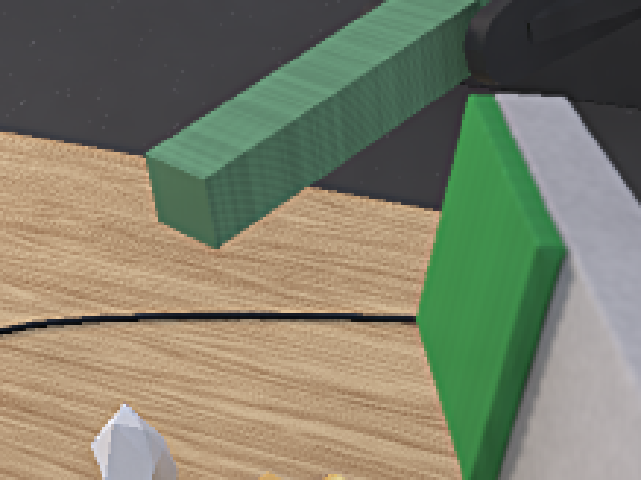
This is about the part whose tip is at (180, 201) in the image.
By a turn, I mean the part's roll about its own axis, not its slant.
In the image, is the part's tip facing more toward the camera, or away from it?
toward
